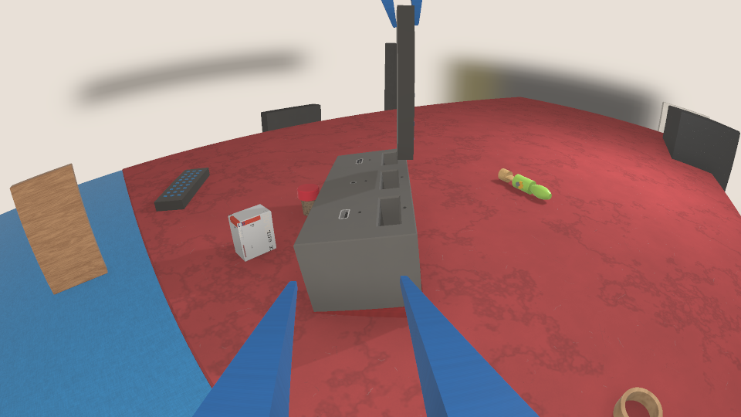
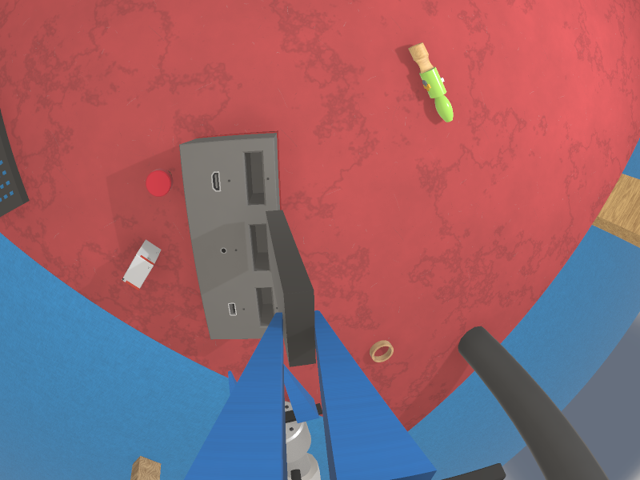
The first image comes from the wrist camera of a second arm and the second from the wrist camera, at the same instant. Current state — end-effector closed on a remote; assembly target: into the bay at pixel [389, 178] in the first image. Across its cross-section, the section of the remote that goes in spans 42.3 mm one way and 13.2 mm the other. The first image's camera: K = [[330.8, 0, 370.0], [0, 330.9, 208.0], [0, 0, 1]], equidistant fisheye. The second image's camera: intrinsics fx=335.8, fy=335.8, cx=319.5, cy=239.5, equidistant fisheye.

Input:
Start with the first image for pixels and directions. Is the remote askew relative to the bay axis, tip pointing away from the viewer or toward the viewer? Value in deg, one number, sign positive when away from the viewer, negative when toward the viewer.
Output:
0
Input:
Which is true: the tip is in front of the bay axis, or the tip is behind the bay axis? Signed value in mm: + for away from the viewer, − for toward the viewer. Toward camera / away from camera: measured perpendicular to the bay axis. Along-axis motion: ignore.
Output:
17.3
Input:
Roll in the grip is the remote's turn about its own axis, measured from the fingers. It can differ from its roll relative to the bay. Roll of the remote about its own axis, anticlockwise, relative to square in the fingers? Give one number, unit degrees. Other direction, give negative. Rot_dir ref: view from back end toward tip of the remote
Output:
0
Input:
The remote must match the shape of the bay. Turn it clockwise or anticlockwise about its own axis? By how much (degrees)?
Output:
0°
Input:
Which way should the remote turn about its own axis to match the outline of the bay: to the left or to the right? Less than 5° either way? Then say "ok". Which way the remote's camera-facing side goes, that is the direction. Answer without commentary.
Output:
ok
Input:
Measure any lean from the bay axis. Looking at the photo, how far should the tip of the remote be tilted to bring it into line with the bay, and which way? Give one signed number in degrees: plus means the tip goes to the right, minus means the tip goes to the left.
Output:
7°
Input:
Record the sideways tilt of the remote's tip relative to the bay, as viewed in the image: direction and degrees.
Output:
Left, 7°
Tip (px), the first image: (404, 152)
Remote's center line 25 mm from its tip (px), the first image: (404, 125)
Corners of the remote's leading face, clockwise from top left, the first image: (396, 146), (410, 147), (413, 159), (397, 159)
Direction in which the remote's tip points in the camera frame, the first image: [0.02, 0.90, 0.43]
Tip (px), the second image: (275, 236)
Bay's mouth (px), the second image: (259, 249)
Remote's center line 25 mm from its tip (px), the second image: (278, 248)
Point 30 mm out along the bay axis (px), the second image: (256, 264)
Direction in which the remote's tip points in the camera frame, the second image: [-0.21, -0.36, 0.91]
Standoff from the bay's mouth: 16.1 mm
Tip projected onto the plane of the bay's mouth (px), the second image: (276, 229)
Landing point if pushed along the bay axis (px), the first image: (406, 169)
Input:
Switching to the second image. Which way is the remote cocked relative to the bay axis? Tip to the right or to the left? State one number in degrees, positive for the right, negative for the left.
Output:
-7
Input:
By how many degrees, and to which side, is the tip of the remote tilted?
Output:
7° to the left
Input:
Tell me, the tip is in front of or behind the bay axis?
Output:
In front
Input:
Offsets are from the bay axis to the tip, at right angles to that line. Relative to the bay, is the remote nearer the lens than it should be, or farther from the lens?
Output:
Nearer
